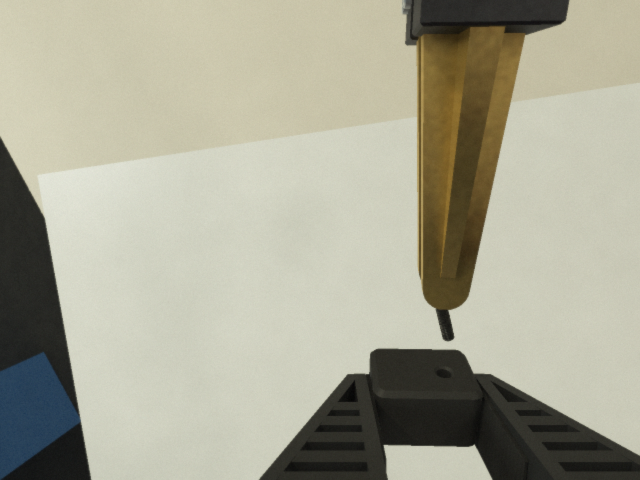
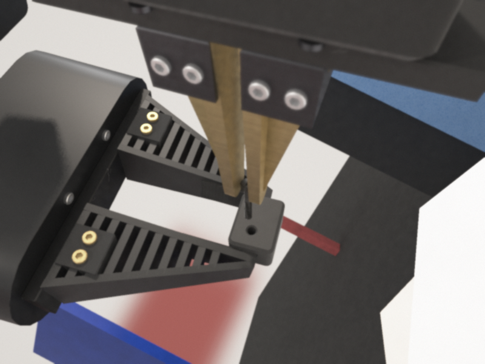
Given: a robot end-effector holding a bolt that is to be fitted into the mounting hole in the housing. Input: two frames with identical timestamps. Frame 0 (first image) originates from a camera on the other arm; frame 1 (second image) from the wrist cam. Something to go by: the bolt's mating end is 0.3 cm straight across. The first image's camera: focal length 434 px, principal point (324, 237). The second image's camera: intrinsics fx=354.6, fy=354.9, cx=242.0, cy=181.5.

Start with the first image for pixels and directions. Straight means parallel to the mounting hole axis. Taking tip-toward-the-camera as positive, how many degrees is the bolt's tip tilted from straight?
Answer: -9.9 degrees
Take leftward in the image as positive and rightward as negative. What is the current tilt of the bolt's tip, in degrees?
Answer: -14.6°
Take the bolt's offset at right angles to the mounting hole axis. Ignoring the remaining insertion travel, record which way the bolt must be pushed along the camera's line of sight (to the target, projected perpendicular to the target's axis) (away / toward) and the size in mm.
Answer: Away, 1.4 mm
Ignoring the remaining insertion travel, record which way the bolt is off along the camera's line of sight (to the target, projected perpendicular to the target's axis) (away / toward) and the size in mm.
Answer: Toward, 1.4 mm
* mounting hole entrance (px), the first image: (443, 371)
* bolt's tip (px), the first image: (448, 337)
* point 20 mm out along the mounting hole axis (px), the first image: (451, 303)
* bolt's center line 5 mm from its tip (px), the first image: (444, 321)
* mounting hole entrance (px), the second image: (251, 230)
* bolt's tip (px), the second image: (248, 217)
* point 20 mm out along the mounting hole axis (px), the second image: (251, 208)
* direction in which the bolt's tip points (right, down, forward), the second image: [0.02, 0.77, 0.63]
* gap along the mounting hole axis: 11.2 mm
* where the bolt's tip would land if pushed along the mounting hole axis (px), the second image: (248, 229)
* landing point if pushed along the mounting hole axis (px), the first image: (444, 375)
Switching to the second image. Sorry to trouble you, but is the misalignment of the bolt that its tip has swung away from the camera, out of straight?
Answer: No
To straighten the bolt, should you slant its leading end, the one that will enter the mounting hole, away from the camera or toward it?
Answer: away
